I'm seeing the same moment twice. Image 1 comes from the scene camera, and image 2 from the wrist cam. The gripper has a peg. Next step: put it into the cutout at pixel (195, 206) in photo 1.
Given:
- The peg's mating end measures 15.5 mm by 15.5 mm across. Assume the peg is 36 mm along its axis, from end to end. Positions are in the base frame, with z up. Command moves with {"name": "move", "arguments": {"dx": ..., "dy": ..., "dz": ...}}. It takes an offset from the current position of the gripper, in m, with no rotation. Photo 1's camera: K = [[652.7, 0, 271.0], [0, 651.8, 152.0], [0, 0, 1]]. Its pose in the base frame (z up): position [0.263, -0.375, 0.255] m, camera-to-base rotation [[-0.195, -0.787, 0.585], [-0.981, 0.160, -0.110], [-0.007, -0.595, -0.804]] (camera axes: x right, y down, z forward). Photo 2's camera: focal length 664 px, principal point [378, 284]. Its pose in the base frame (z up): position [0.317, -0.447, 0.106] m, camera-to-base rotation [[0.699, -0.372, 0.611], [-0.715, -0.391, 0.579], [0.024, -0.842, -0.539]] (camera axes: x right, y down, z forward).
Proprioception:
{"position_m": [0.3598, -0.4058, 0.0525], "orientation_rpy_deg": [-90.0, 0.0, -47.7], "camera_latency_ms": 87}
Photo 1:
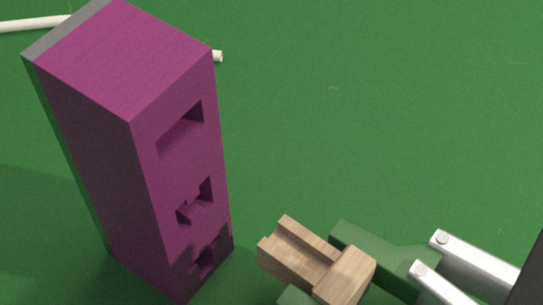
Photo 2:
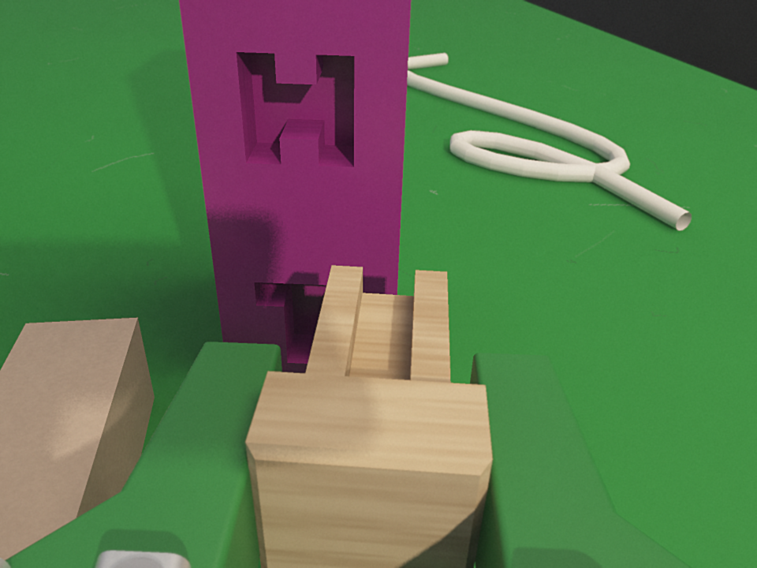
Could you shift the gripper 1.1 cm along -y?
{"name": "move", "arguments": {"dx": 0.0000, "dy": -0.0110, "dz": 0.0000}}
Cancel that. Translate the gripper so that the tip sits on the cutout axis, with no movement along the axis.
{"name": "move", "arguments": {"dx": -0.0097, "dy": 0.0107, "dz": 0.0222}}
